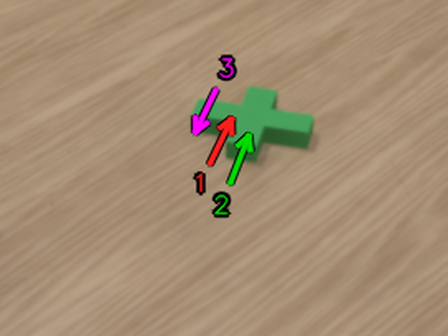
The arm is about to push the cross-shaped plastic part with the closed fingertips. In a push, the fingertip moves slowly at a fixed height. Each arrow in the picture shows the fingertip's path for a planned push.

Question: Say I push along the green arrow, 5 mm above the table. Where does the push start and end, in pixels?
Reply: From [230, 183] to [248, 135]

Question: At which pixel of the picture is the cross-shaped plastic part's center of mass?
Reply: [252, 123]

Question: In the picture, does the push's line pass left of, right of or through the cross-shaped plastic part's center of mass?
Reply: Through it

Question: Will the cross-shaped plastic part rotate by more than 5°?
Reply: No
